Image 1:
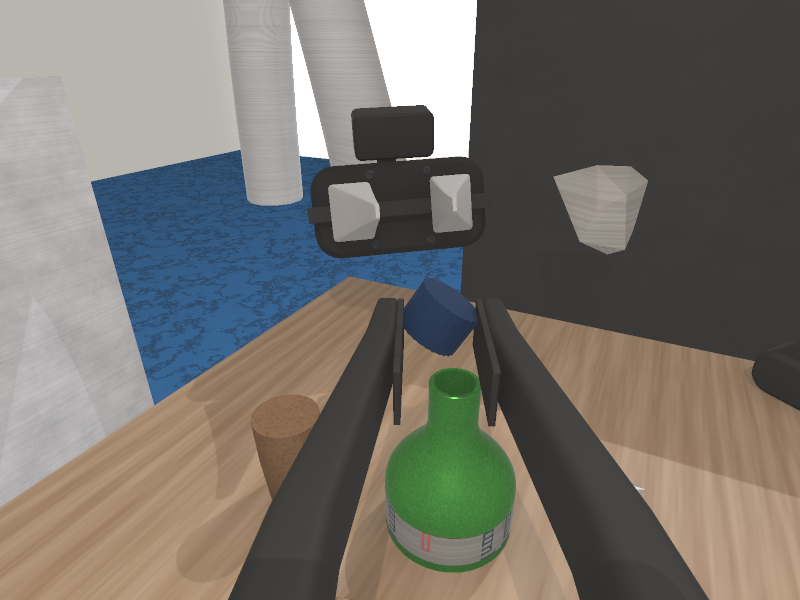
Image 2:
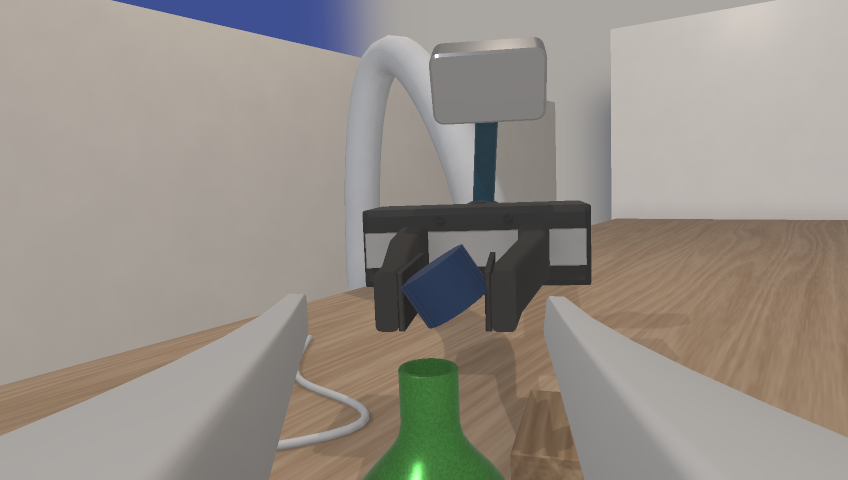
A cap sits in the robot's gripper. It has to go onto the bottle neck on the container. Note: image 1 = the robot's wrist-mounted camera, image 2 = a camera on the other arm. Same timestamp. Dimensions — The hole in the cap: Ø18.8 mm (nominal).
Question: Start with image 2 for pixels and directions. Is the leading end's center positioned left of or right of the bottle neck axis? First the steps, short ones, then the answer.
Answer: Leading end at [459, 306], bottle neck at [428, 367]
Gap along the axis ≈ 19.0 mm
Pushed straight on, it lands at [461, 368]
Its miss has a component of 33.1 px right
Scale that way ≈ 3.32 px/mm
Offset = 33.1 / 3.32 = 10.0 mm
So: right
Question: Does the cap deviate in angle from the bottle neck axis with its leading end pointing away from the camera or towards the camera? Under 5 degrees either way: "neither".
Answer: neither
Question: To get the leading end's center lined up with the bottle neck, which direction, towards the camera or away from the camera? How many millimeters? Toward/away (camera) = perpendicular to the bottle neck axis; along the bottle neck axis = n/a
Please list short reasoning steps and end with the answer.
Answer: Image 2: leading end at [459, 306], bottle neck at [428, 367]
Image 1: leading end at [427, 333], bottle neck at [455, 382]
Let g be the gap along the axis, d the offset away from image 2's camera, and s the offset to the right in image 2
s ≈ 10.0 mm
In image 2 it looks 17.2 mm out along the axis: 0.95 g + 0.32 d - 0.01 s = 17.2
In image 1 it looks 15.5 mm out along the axis: 0.82 g - 0.56 d - 0.13 s = 15.5
Solving: g = 19.0 mm, d = -2.2 mm
So: 2.2 mm away
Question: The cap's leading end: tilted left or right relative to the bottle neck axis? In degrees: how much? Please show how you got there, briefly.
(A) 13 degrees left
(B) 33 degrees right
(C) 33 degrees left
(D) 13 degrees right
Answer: Leading end at [459, 306]
10 mm back along its center line: [440, 278]
If it were straight, that would be at [458, 272]
The difference has a component of 18.3 px left
At about 3.39 px/mm, that's 18.3 / 3.39 = 5.4 mm
Its tail end leans asin(5.4 / 10) = 33° that way, so its leading end points right
So: B
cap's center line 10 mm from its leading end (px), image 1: [444, 310]
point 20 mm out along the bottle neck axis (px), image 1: [458, 332]
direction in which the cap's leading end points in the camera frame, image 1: [-0.54, 0.76, 0.36]
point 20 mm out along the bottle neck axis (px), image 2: [425, 302]
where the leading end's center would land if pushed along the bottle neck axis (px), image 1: [425, 380]
